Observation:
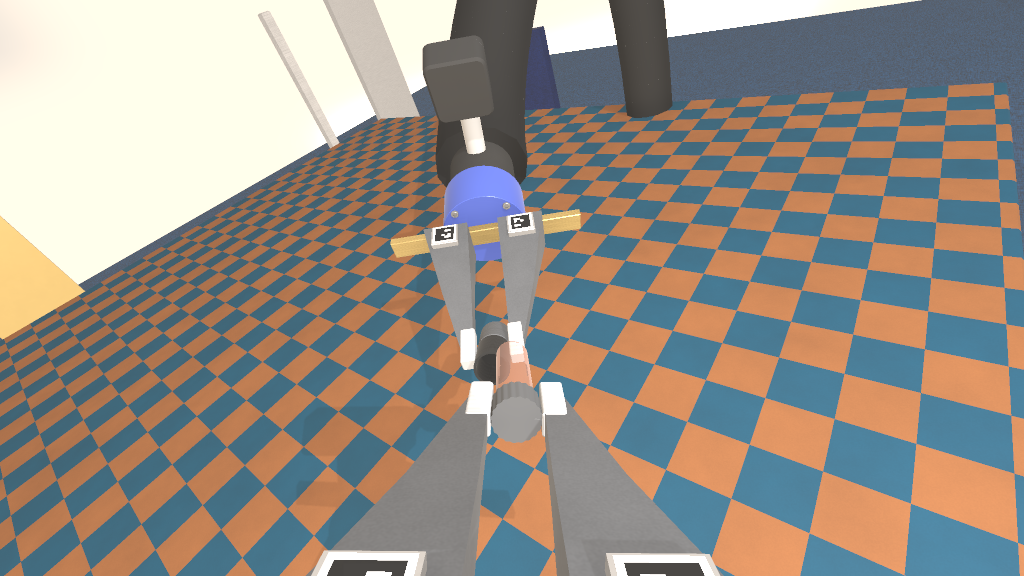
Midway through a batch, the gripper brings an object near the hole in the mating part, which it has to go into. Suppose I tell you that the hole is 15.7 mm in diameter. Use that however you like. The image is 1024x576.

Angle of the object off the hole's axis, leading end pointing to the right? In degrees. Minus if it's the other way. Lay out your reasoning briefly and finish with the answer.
Leading end at (511, 354)
30 mm back along its center line: (514, 389)
If it were straight, that would be at (510, 388)
The difference has a component of 3.6 px to the right
At about 2.84 px/mm, that's 3.6 / 2.84 = 1.3 mm
Its back end leans asin(1.3 / 30) = 2° that way, so its leading end points to the left
So: -2
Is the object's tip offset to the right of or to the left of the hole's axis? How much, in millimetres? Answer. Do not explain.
8.5 mm right
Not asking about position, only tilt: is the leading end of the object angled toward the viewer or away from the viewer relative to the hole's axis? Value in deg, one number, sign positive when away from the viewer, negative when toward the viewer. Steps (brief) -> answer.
Leading end at (511, 354)
30 mm back along its center line: (514, 389)
If it were straight, that would be at (510, 388)
The difference has a component of 0.6 px away from the viewer
At about 2.59 px/mm, that's 0.6 / 2.59 = 0.2 mm
Its back end leans asin(0.2 / 30) = 0° that way
So: 0
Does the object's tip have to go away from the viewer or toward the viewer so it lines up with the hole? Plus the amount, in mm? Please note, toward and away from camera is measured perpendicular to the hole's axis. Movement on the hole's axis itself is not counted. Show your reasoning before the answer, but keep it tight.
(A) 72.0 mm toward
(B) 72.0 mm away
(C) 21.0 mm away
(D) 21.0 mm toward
Leading end at (511, 354), hole at (491, 368)
Gap along the axis ≈ 30.2 mm
Pushed straight in, it lands at (512, 329)
Its miss has a component of 40.2 px toward the viewer
Scale that way ≈ 1.91 px/mm
Offset = 40.2 / 1.91 = 21.0 mm
So: C
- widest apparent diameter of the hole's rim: 32 px
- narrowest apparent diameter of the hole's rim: 29 px
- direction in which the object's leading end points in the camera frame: [-0.03, -0.26, 0.96]
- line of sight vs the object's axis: 24 degrees
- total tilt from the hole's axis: 2 degrees
